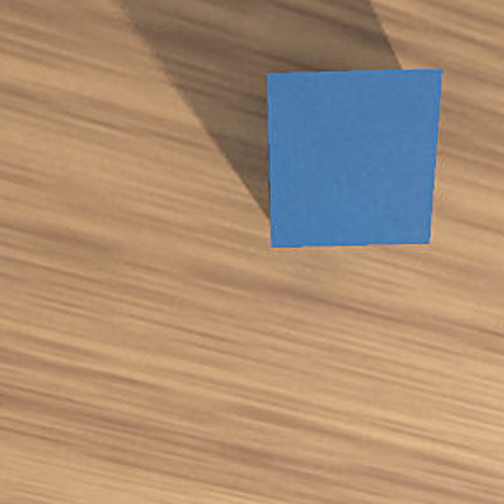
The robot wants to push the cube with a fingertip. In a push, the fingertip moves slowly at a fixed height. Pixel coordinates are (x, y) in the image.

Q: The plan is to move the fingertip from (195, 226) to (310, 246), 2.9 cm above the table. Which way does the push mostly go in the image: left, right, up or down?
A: right

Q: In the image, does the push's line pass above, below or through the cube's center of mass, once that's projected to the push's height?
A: Below it

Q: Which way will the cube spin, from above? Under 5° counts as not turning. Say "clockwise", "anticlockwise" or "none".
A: anticlockwise
